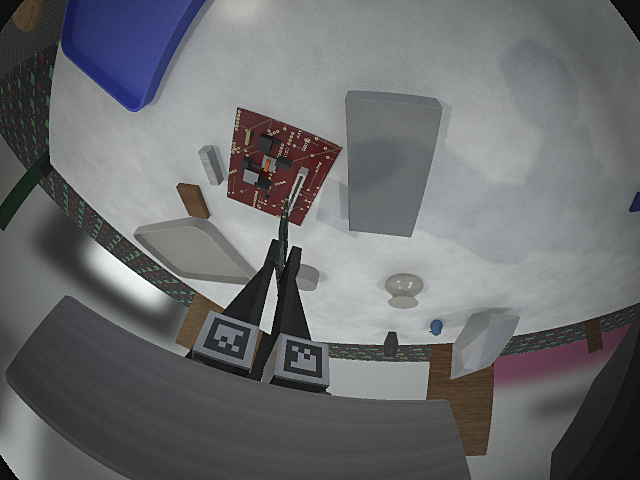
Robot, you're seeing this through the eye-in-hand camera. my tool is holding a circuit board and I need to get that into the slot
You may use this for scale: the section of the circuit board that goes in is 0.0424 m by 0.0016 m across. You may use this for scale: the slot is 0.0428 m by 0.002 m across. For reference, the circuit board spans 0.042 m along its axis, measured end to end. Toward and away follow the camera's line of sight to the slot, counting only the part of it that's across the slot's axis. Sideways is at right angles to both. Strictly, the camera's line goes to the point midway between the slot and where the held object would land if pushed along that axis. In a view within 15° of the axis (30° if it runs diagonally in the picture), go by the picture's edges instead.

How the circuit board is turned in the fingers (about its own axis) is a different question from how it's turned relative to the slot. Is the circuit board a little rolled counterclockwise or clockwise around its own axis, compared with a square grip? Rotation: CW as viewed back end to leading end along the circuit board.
Counterclockwise
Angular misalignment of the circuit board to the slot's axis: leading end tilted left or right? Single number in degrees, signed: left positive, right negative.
11
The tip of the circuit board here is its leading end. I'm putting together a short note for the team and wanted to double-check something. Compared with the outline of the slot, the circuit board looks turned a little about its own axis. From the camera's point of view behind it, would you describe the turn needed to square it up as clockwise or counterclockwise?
Clockwise
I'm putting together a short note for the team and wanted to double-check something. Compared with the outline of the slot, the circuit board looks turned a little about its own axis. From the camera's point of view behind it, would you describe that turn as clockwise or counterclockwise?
Counterclockwise
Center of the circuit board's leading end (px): [287, 218]
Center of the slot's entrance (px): [292, 198]
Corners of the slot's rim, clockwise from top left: [300, 175], [303, 177], [285, 218], [283, 217]
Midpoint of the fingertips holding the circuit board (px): [281, 259]
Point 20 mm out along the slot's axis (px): [282, 221]
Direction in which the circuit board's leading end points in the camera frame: [0.05, -0.85, 0.52]
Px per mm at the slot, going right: 1.5
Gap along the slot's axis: 18 mm
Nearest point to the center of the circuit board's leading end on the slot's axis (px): [284, 218]
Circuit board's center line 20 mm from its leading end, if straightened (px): [276, 244]
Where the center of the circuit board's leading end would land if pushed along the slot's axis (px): [295, 198]
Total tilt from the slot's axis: 11°
